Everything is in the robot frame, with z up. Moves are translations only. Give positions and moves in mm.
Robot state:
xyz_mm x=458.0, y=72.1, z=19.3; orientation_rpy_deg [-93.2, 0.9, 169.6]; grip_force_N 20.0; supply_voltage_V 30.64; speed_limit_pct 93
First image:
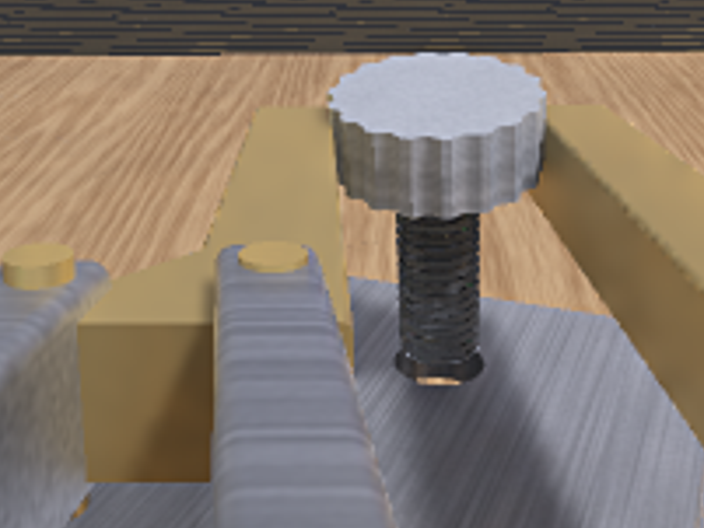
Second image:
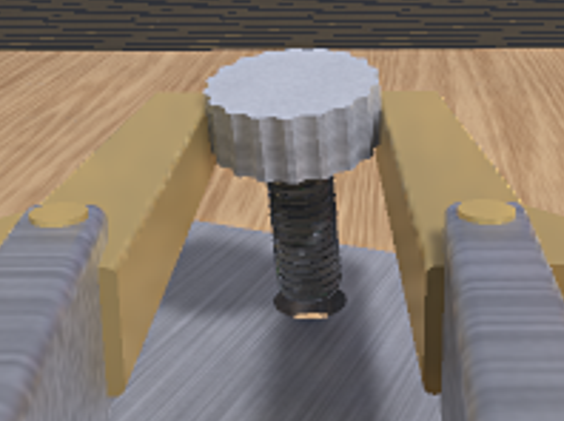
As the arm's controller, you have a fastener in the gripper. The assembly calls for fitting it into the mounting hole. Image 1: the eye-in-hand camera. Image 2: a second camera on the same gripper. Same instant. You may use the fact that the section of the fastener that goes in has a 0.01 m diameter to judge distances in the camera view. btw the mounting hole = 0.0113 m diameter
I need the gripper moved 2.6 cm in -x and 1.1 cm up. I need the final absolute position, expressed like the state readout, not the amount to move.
x=432.0, y=72.1, z=30.3
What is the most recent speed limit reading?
93%
